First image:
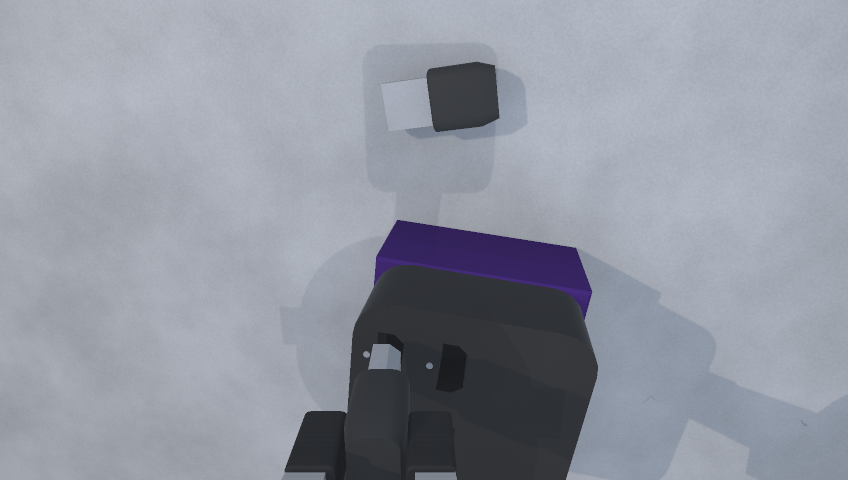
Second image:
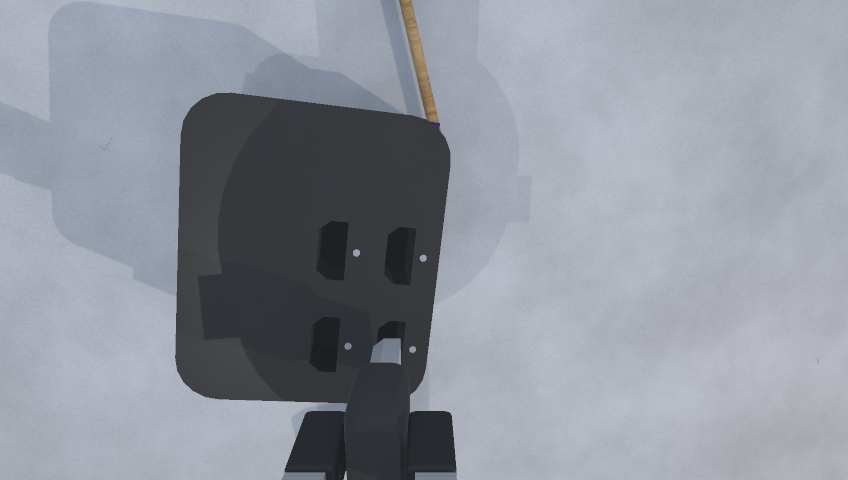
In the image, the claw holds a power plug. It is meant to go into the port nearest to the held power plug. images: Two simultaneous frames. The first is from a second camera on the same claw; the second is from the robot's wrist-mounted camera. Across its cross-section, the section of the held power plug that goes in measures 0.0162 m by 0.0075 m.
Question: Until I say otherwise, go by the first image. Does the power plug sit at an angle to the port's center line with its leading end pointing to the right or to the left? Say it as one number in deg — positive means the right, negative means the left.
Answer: -6

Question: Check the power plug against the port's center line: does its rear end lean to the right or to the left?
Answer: right

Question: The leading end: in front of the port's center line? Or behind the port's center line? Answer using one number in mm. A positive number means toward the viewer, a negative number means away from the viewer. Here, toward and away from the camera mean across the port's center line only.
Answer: 1.8

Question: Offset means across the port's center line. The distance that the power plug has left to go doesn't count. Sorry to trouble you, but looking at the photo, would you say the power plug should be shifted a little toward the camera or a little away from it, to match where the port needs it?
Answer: away

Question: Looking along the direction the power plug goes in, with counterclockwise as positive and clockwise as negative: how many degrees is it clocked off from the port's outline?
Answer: 7°

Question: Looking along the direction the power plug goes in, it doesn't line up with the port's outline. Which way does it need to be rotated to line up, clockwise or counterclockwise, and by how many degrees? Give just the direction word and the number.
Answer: clockwise 7

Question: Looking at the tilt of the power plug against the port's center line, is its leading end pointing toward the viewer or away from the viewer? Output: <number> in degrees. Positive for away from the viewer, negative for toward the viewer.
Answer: 8

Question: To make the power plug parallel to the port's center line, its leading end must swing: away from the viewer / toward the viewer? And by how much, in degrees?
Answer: toward, 8°
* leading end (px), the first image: (387,369)
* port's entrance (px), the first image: (389,357)
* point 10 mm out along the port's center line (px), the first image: (381,379)
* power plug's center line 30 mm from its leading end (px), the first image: (378,443)
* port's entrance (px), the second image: (389,347)
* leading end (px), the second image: (387,364)
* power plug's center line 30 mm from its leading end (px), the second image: (377,436)
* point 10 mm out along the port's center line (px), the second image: (392,362)
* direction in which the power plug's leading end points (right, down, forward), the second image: [0.00, -0.29, 0.96]
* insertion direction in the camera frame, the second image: [-0.14, -0.19, 0.97]
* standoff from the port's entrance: 7.6 mm
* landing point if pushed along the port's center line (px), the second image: (385,352)
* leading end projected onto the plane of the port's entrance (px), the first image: (393,354)

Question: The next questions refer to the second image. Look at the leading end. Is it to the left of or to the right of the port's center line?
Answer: left

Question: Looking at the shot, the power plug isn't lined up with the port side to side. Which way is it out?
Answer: Left
